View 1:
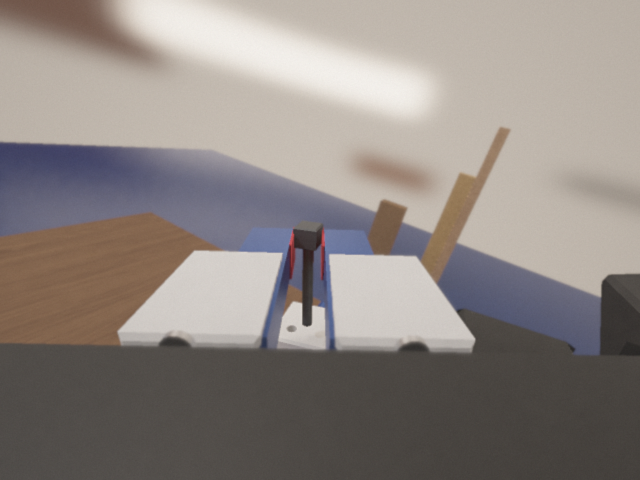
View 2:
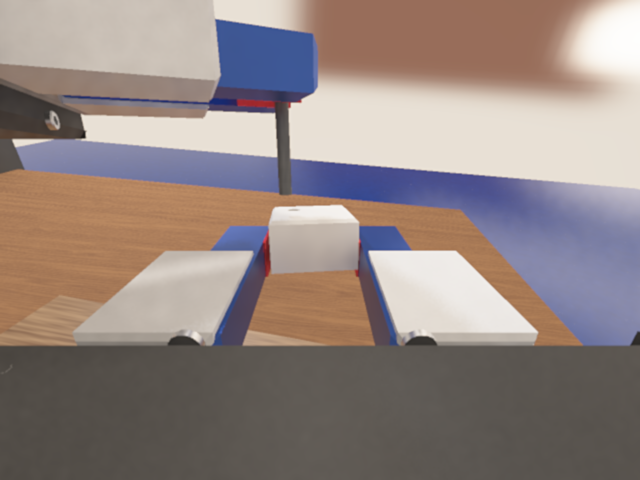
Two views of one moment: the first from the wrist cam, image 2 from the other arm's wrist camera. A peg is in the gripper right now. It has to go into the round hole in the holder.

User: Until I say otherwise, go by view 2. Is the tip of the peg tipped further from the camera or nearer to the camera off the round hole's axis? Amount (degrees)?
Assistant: 0.0°

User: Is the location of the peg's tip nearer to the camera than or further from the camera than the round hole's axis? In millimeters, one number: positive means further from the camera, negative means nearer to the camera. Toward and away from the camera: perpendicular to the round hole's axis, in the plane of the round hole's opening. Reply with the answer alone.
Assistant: -7.4

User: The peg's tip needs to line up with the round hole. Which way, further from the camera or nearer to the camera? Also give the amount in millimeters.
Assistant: Further, 7.4 mm
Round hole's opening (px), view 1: (291, 328)
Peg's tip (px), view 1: (307, 323)
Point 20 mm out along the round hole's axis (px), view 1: (291, 286)
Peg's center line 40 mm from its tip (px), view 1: (308, 226)
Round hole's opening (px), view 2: (293, 209)
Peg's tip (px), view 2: (285, 194)
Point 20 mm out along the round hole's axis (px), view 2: (291, 149)
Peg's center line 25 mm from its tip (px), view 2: (281, 108)
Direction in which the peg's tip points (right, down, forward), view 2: [0.01, 0.96, 0.28]
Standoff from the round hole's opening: 6.3 mm
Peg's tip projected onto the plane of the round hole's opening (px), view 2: (286, 214)
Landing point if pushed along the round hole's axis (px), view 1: (306, 336)

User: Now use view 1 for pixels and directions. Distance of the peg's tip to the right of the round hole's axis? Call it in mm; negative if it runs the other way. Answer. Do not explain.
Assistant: +6.1

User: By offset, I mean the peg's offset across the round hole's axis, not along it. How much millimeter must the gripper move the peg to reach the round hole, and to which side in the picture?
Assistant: 6.1 mm to the left
